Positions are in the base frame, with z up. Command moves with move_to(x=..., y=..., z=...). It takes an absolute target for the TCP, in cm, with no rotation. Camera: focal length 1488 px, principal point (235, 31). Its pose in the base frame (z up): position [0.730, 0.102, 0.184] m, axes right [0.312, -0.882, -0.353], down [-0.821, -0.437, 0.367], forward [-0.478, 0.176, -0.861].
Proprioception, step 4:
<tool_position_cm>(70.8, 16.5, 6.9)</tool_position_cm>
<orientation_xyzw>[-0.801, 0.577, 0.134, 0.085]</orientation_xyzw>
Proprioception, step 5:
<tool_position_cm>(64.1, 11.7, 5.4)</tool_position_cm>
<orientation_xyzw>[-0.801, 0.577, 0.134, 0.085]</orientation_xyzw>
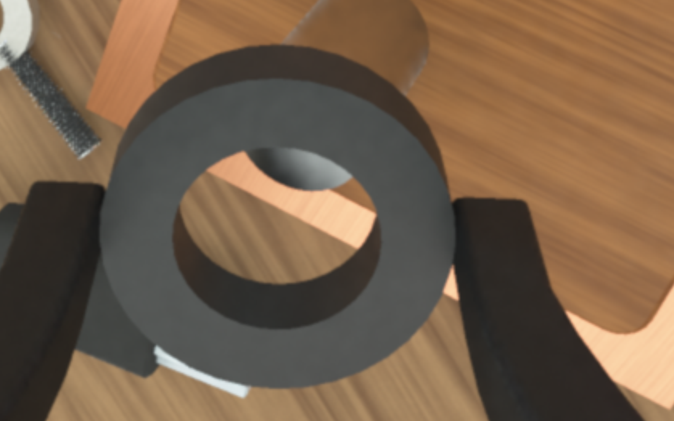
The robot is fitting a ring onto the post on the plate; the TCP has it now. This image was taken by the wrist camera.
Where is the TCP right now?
(64.1, 11.7, 5.4)
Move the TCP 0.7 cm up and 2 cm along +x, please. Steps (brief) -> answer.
Now at (64.1, 11.7, 5.4)
Move by (2.0, 0.0, 0.7)
x: 64.1 + 2.0 = 66.1
y: 11.7 + 0.0 = 11.7
z: 5.4 + 0.7 = 6.1
Answer: move_to(x=66.1, y=11.7, z=6.1)
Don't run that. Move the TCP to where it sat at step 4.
move_to(x=70.8, y=16.5, z=6.9)
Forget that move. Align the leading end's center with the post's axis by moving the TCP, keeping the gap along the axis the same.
move_to(x=64.5, y=11.9, z=5.4)
